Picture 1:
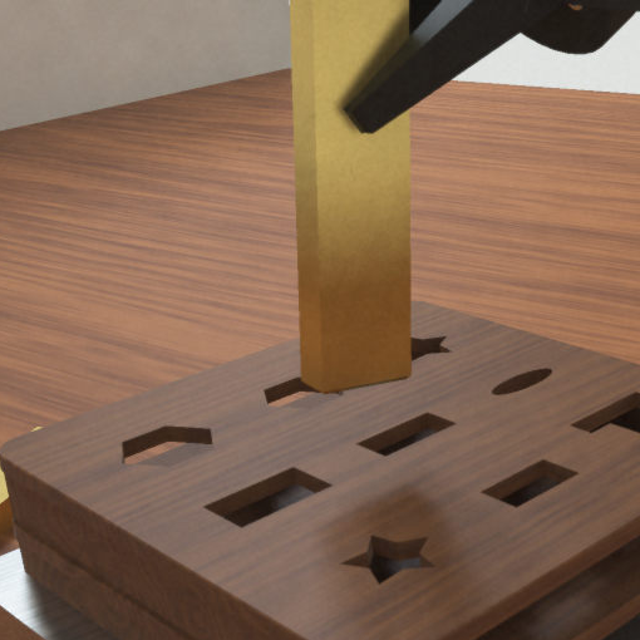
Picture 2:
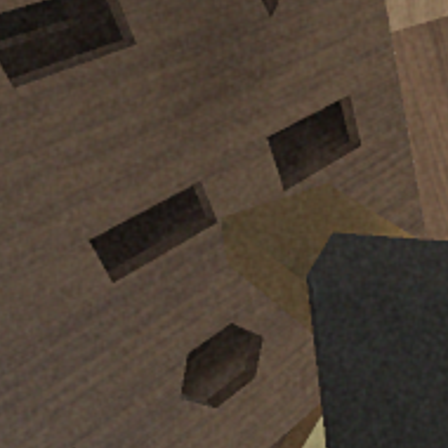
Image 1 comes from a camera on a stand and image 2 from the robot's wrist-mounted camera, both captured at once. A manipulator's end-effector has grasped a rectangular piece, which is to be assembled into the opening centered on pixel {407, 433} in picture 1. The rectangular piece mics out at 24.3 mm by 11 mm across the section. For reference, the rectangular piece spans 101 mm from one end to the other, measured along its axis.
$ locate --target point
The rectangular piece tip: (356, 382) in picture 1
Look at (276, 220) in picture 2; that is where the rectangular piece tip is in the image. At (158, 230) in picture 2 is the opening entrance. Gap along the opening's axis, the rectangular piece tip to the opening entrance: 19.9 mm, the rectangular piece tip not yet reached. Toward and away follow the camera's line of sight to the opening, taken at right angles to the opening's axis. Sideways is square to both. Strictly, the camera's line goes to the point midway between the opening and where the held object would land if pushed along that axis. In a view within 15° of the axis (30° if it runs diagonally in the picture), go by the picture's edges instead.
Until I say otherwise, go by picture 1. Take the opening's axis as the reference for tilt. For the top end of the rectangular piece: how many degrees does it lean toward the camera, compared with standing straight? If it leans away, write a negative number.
-5°
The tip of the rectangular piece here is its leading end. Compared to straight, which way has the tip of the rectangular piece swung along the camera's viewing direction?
Toward the camera
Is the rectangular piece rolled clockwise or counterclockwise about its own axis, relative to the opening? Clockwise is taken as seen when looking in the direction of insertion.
clockwise
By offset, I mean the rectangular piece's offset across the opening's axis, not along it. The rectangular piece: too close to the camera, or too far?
Too close
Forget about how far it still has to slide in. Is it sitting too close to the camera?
Yes
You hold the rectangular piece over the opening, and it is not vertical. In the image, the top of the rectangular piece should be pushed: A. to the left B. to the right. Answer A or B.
A
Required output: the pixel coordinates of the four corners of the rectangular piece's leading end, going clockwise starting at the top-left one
(307, 384), (387, 370), (405, 379), (324, 394)
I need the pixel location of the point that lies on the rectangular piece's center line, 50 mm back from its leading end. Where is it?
(353, 177)
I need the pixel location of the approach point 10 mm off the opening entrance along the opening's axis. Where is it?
(404, 398)
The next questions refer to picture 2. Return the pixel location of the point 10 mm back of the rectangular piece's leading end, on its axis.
(303, 239)
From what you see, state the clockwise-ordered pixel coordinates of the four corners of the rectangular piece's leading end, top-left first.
(223, 218), (320, 187), (323, 221), (229, 255)
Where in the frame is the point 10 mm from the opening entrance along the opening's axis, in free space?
(186, 246)
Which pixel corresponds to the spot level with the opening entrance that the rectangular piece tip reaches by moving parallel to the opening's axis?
(219, 192)
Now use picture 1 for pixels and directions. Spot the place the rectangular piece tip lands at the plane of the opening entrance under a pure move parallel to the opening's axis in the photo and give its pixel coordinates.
(363, 455)
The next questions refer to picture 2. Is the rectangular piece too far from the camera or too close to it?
Too far from the camera, by 7.4 mm.
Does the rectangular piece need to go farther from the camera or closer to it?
Closer to the camera, by 7.4 mm.
